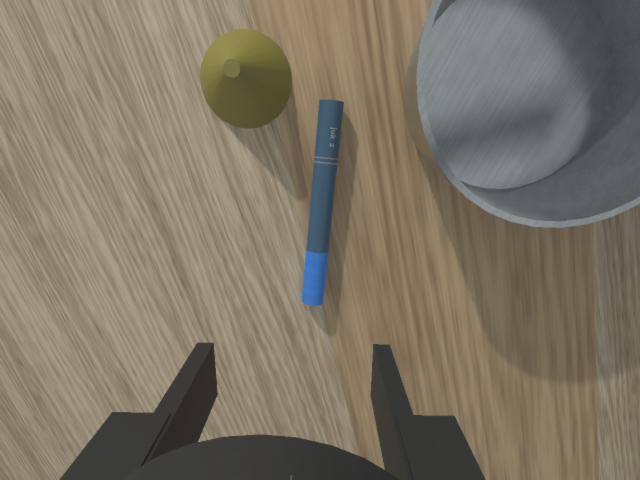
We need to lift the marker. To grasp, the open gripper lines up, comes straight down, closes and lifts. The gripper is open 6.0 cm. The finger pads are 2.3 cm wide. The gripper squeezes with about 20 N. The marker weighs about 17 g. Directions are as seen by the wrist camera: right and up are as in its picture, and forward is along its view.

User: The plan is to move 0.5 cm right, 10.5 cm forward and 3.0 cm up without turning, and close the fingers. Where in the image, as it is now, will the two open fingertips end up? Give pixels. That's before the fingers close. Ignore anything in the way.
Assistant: (268, 268) and (356, 269)

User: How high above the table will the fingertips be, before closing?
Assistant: 2.3 cm

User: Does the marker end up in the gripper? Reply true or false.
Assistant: false

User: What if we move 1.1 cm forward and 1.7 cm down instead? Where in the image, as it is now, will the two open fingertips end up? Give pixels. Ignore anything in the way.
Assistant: (223, 399) and (367, 401)

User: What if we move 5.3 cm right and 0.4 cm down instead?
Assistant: (353, 379) and (509, 380)

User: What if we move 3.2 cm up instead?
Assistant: (215, 286) and (371, 287)

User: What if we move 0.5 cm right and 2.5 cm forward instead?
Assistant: (242, 348) and (373, 350)

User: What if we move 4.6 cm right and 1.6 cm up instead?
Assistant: (334, 327) and (490, 328)

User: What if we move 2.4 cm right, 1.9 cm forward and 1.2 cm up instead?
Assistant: (283, 325) and (420, 326)

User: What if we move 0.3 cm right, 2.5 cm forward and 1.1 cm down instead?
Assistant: (238, 372) and (370, 374)

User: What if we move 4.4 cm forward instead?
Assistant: (241, 337) and (359, 338)
